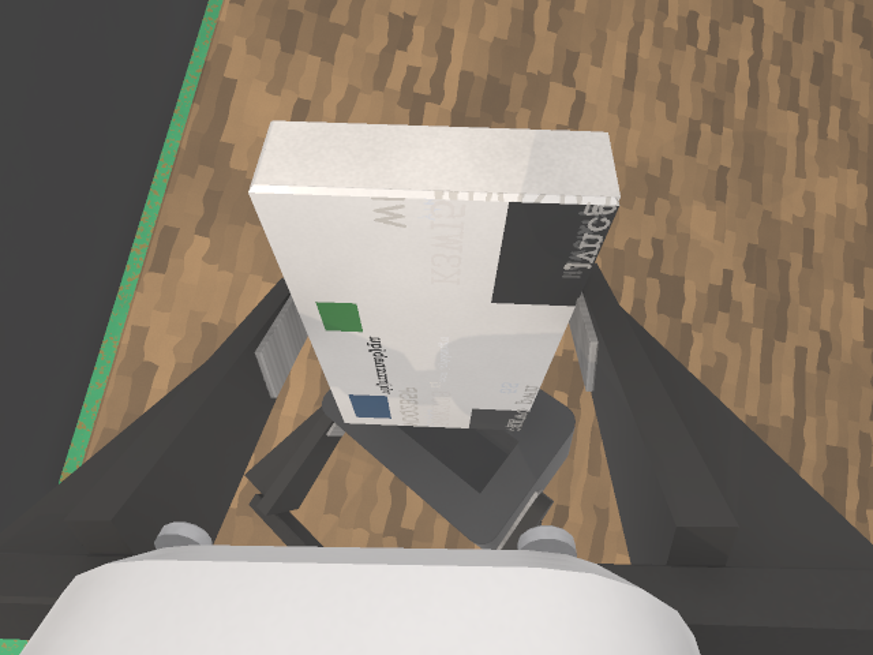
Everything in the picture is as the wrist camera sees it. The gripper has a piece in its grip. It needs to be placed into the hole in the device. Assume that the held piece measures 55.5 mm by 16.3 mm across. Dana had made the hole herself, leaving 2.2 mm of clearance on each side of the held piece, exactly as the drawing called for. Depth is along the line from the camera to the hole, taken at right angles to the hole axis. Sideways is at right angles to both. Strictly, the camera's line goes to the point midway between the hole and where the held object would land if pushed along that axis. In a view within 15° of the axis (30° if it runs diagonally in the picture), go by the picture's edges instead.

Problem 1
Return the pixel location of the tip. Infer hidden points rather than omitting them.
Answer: (433, 403)
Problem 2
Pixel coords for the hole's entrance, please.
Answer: (429, 412)
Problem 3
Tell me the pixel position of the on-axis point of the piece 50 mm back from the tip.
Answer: (434, 324)
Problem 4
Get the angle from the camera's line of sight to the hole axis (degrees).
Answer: 20.4°
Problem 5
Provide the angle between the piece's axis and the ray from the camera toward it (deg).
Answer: 22.3°
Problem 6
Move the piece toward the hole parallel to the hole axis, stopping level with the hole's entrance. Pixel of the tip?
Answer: (438, 411)
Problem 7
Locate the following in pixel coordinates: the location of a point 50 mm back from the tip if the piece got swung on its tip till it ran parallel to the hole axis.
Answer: (396, 337)
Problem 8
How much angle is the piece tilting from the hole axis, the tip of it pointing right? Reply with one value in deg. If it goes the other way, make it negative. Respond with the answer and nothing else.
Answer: -10.9
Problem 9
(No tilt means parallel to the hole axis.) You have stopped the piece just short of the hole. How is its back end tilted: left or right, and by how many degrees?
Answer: Right, 10.9°
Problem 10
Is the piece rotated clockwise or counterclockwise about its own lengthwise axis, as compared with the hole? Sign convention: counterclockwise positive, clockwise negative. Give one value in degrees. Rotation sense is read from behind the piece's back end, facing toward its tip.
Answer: 37.8
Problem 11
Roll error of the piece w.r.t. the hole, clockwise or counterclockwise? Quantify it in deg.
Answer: Counterclockwise, 37.8°
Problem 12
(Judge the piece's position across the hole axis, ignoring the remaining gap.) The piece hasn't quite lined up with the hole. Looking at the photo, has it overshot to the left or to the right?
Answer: It has overshot to the right.
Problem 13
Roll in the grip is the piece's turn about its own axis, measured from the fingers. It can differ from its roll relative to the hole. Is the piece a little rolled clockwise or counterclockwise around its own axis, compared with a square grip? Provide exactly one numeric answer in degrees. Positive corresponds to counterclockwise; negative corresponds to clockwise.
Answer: -0.7
